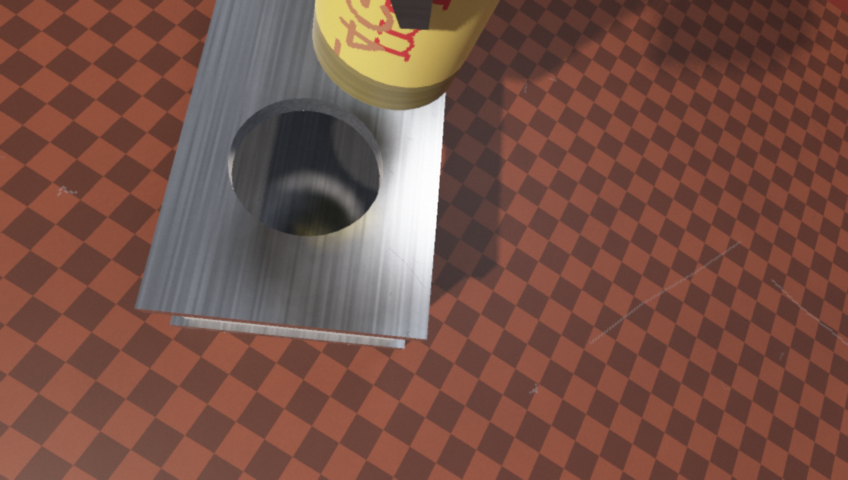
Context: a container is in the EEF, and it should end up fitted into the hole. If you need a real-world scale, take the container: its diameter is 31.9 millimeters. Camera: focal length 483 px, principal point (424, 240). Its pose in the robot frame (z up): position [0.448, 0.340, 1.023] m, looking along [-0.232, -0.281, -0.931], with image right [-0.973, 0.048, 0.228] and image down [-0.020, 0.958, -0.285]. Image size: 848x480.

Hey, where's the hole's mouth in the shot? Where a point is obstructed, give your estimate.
(308, 164)
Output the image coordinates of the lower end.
(386, 51)
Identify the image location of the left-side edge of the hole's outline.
(229, 151)
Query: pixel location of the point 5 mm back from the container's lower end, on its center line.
(391, 35)
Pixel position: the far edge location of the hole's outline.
(318, 99)
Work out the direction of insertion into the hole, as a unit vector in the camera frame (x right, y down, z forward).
[-0.23, 0.28, 0.93]
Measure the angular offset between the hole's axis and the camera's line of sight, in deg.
25 degrees
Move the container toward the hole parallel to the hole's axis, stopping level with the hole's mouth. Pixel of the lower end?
(372, 110)
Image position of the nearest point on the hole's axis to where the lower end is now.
(309, 112)
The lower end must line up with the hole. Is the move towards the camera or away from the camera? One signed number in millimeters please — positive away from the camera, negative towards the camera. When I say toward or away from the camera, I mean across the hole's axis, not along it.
-18.6
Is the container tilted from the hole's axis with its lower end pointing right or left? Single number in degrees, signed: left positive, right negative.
3
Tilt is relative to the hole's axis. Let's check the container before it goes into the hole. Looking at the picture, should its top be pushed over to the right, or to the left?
Left
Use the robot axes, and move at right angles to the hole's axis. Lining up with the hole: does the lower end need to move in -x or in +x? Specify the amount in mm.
+x, 16.1 mm
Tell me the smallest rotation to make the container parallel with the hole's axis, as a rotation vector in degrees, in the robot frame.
[-1, 3, 0]
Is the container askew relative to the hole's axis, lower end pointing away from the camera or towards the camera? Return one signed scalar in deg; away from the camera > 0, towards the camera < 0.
-1
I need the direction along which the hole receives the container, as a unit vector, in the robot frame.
[0.00, 0.00, -1.00]
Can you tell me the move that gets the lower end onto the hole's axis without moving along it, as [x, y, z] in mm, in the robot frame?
[16.1, 16.7, 0.0]
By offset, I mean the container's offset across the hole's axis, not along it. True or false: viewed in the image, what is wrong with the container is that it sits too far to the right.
True
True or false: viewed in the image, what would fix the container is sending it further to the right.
False
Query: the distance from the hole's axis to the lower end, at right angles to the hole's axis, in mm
23.2 mm
